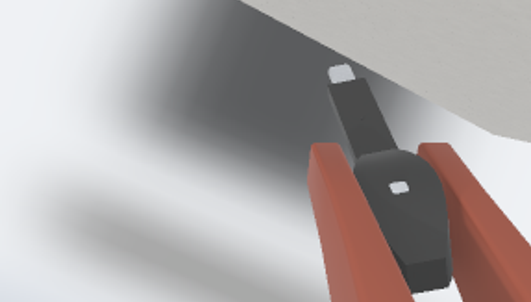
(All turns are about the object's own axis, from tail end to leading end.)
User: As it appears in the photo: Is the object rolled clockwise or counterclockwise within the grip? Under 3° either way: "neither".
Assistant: Counterclockwise

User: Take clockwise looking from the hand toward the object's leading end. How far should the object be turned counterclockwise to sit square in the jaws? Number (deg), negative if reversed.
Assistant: -13
